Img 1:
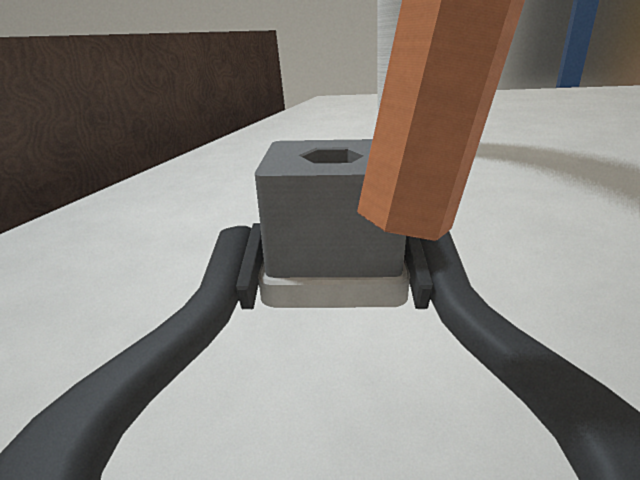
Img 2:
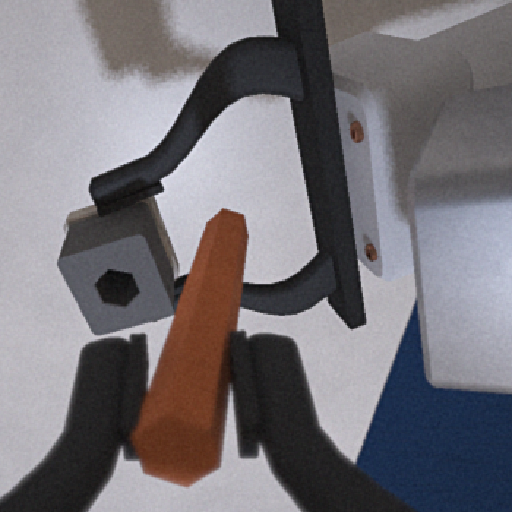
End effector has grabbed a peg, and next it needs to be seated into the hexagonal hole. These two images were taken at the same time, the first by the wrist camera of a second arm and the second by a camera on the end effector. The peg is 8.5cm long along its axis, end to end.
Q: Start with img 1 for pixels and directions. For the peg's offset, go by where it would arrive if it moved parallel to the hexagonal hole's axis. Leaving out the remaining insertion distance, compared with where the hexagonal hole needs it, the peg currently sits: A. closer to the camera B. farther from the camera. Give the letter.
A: A
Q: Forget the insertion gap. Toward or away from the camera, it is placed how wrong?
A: Too much toward the camera
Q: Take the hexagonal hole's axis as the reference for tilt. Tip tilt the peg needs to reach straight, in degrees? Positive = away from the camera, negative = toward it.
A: +6°
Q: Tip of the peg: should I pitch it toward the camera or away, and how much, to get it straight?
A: Away, 6°
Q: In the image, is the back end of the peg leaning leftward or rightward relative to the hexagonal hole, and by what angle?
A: Rightward, 10°
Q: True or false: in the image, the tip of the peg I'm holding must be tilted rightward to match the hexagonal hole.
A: True
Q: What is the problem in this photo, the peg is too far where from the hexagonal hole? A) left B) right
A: B
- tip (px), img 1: (404, 221)
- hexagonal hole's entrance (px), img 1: (332, 154)
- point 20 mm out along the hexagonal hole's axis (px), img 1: (331, 36)
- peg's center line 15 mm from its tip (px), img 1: (441, 80)
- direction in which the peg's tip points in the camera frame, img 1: [-0.16, 0.91, 0.39]
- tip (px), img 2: (227, 228)
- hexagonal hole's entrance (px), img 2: (117, 288)
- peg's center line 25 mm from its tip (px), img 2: (219, 265)
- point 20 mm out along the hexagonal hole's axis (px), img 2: (110, 332)
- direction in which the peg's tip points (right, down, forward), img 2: [0.17, -0.50, 0.85]
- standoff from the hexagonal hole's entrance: 1.1 mm
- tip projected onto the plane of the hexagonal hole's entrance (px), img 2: (227, 227)
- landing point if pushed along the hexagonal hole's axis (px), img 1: (403, 230)
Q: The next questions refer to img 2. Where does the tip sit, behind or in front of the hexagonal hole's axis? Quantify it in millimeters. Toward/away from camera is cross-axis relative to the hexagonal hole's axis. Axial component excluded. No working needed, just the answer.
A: 18.6 mm in front
